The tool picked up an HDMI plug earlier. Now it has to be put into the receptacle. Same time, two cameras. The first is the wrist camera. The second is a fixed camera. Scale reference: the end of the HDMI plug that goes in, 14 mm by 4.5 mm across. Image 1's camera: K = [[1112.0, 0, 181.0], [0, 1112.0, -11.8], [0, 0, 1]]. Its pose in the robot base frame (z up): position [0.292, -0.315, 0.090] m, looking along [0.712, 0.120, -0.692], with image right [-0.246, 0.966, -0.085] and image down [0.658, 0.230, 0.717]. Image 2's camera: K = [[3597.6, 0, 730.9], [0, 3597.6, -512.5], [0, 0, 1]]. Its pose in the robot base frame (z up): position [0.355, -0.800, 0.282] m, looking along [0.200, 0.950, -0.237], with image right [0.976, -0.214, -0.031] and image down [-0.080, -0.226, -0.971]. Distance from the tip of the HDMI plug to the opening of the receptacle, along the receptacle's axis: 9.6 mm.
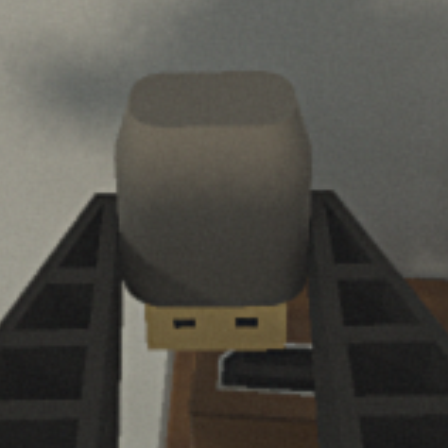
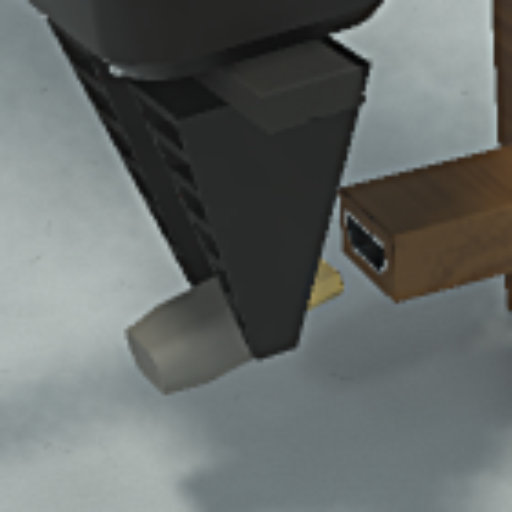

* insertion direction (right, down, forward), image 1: [0.04, 0.70, 0.72]
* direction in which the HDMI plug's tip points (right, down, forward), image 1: [0.03, 0.84, 0.54]
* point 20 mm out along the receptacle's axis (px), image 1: (294, 275)
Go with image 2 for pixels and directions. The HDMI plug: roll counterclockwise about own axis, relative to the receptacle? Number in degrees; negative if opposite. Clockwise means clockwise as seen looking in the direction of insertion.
5
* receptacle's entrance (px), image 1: (288, 368)
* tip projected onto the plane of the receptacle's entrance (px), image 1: (217, 375)
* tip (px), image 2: (327, 270)
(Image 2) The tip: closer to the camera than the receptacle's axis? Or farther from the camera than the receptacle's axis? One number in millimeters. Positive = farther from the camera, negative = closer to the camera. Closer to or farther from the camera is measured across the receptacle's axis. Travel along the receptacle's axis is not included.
-7.5
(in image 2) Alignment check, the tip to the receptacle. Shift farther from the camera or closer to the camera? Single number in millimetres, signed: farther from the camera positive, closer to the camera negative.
7.5
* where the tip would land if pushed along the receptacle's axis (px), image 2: (385, 255)
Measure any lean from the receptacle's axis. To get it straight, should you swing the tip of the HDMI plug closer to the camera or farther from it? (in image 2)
farther
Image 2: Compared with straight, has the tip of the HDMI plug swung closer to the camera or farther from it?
closer
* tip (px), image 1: (215, 333)
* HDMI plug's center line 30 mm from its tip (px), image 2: (150, 360)
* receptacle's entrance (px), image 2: (365, 245)
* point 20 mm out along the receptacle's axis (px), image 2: (246, 275)
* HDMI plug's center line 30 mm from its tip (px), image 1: (212, 105)
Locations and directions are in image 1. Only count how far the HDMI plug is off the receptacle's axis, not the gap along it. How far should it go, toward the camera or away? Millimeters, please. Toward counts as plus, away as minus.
-1.2 mm
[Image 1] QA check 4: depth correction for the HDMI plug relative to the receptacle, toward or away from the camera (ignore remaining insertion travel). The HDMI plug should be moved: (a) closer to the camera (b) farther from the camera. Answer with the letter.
b
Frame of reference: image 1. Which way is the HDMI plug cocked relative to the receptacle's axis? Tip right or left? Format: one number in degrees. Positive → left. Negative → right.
0
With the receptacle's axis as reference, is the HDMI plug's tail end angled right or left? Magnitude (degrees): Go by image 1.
0°
